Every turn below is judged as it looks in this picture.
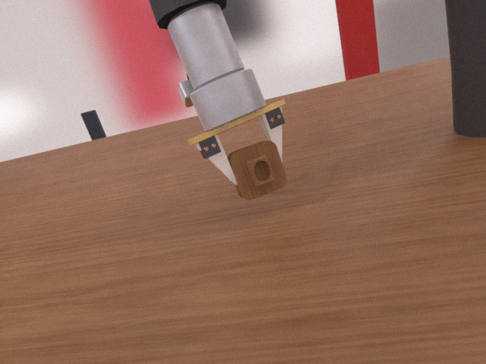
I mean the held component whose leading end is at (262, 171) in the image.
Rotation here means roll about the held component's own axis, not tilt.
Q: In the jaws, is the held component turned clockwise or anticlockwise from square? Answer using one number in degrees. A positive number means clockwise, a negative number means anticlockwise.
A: 5

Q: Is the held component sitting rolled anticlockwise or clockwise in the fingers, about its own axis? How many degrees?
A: Clockwise, 5 degrees
